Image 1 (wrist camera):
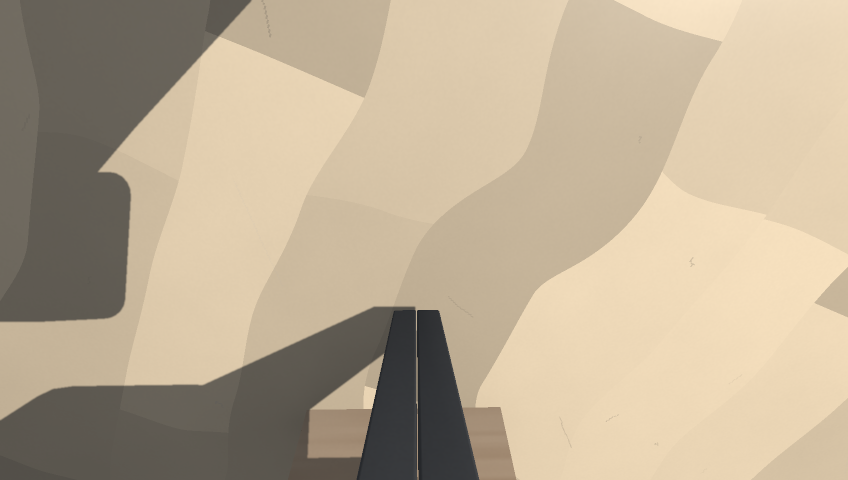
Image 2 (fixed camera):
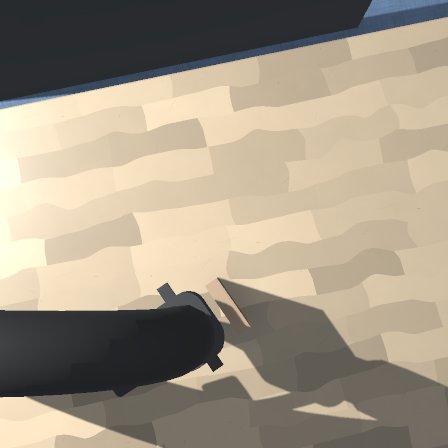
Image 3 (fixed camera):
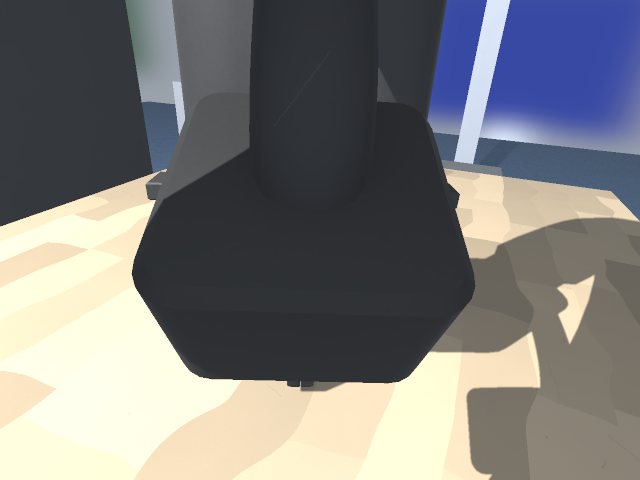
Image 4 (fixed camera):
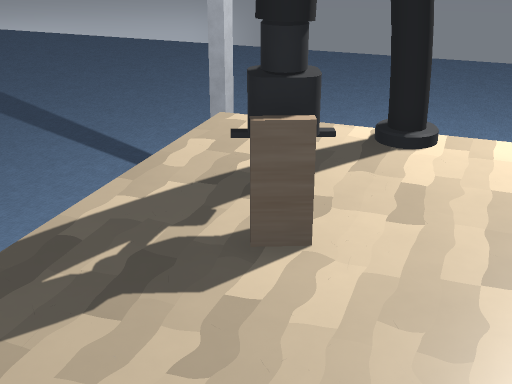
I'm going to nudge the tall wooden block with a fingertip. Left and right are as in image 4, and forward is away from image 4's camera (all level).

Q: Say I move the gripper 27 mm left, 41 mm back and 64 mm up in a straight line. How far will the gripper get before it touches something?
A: About 19 mm
